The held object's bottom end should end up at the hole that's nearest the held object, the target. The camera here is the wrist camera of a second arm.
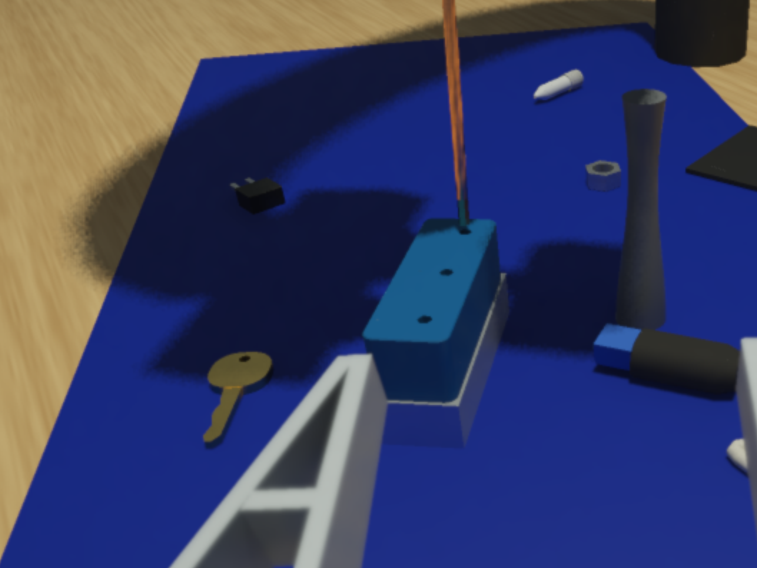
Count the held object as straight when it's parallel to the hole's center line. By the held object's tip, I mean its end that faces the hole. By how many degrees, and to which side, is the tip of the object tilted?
2° to the left

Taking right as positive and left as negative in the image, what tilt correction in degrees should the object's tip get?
2°

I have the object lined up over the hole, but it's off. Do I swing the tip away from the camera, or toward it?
Away from the camera.

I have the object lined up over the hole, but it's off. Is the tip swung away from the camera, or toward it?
Toward the camera.

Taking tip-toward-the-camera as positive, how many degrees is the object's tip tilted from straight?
2 degrees
